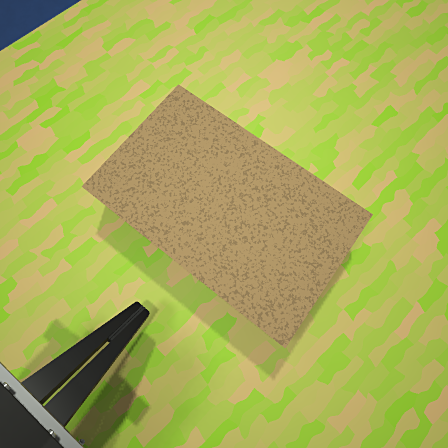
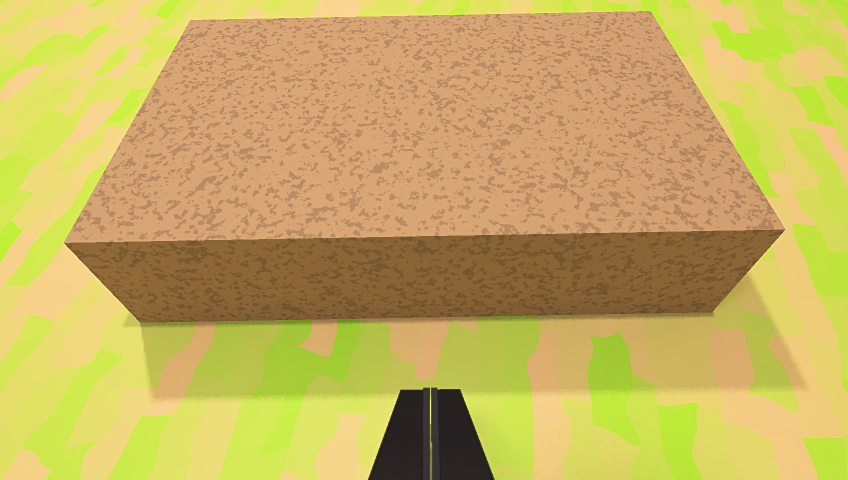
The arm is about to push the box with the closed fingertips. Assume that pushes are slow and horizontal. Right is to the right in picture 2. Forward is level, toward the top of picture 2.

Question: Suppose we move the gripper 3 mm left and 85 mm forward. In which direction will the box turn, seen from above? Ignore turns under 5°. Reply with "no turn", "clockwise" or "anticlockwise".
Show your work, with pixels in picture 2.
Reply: The push goes from [430, 400] to [420, 165].
In picture 2, it goes mostly up.
The center of mass is at [422, 150]. Projected to the push's height, it's at [422, 122].
The push's line passes through the center of mass.
Pushing up, through the center of mass, slides it with almost no turn.
Answer: no turn
